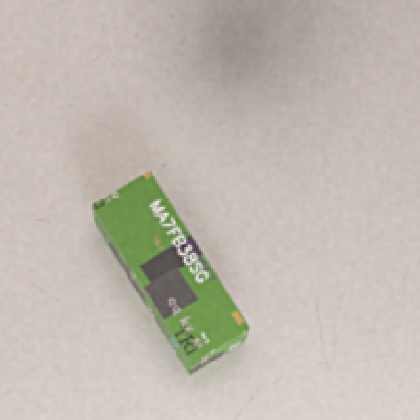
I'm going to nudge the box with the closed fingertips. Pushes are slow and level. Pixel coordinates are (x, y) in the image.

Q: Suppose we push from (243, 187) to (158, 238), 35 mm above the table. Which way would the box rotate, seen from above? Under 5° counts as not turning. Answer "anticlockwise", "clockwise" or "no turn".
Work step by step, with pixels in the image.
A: In the image, it goes mostly left.
The center of mass is at (170, 274). Projected to the push's height, it's at (170, 269).
The push's line passes above the center of mass.
Pushing left, above the center of mass, turns it counterclockwise.
Answer: anticlockwise
